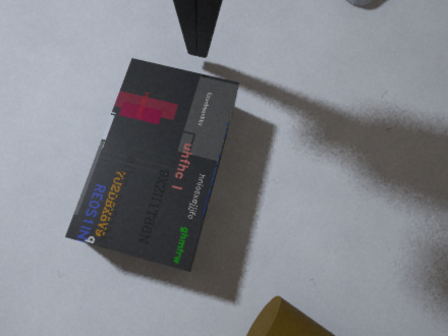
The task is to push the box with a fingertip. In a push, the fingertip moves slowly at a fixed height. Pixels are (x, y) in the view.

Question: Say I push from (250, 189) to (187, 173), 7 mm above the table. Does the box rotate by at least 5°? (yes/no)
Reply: no

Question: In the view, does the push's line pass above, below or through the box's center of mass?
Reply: Through it

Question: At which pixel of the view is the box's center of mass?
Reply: (160, 163)

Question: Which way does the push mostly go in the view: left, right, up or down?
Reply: left
